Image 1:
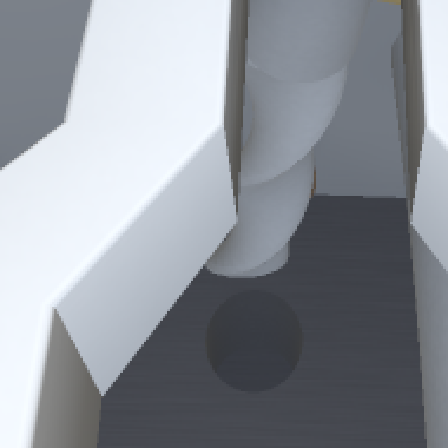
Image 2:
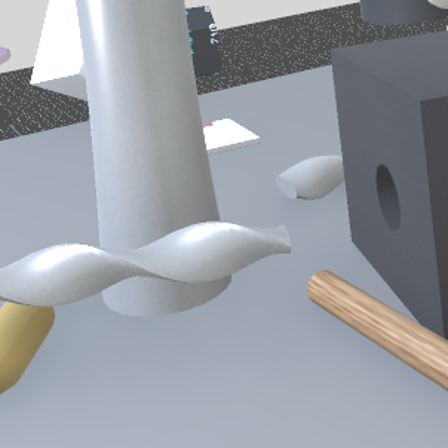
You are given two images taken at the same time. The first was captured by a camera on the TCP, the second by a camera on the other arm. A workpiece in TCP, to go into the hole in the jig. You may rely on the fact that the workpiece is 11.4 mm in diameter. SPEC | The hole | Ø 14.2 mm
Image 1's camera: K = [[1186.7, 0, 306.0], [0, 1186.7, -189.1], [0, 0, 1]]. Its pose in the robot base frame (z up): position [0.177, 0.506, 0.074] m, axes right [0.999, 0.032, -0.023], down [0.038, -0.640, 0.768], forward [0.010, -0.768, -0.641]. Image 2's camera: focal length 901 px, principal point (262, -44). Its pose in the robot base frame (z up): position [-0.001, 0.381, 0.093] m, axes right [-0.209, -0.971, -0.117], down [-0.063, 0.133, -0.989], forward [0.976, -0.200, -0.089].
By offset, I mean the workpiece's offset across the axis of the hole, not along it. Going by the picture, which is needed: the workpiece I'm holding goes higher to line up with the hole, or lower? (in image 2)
higher

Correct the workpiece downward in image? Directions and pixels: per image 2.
No

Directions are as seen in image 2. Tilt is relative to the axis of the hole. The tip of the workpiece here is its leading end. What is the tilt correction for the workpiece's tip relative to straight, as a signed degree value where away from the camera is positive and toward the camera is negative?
+4.2°

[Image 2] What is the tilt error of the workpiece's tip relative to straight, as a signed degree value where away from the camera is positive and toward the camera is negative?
-4.2°

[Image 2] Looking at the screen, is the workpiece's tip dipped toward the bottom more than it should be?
Yes

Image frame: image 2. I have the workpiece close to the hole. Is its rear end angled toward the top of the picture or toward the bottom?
Top
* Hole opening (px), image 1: (254, 340)
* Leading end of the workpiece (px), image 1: (246, 257)
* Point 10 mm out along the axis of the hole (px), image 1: (254, 318)
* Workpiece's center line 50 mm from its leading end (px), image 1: (283, 90)
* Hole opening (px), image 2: (387, 197)
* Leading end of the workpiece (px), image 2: (286, 239)
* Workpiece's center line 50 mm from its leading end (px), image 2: (36, 278)
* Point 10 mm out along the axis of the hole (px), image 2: (342, 206)
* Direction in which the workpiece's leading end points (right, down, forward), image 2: [0.99, -0.12, 0.12]
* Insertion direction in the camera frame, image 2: [0.97, -0.13, 0.20]
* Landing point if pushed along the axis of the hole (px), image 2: (391, 217)
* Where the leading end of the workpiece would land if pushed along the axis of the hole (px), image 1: (247, 311)

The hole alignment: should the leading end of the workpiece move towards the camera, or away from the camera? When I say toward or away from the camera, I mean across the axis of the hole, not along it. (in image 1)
Towards
